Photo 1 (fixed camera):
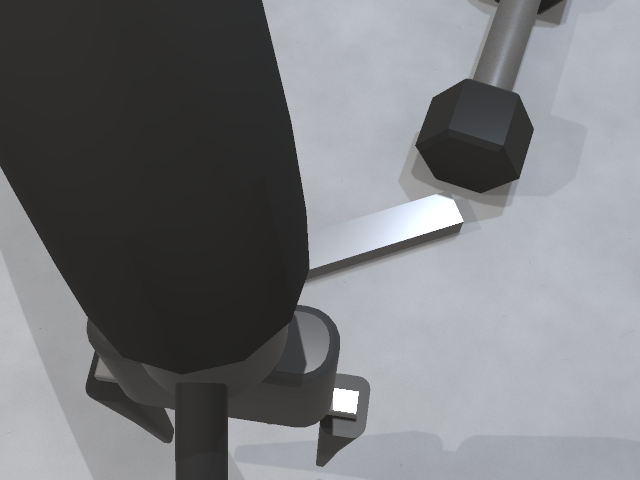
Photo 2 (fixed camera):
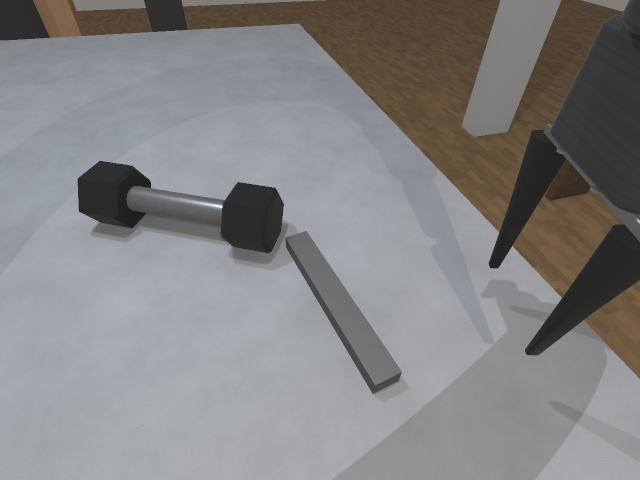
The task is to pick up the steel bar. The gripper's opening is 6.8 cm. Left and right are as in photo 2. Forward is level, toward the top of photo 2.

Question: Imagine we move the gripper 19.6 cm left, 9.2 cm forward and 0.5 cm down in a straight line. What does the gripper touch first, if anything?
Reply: The dumbbell
